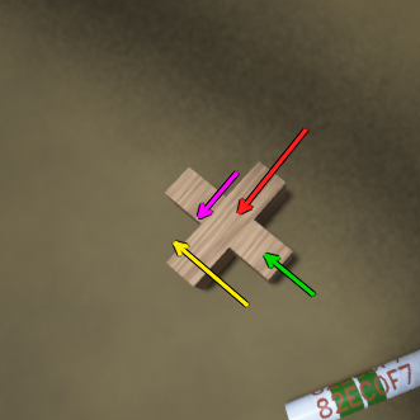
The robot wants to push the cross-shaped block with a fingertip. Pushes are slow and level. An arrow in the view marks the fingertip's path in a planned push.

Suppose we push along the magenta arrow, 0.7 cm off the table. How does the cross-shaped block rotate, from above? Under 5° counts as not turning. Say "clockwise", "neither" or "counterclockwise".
counterclockwise
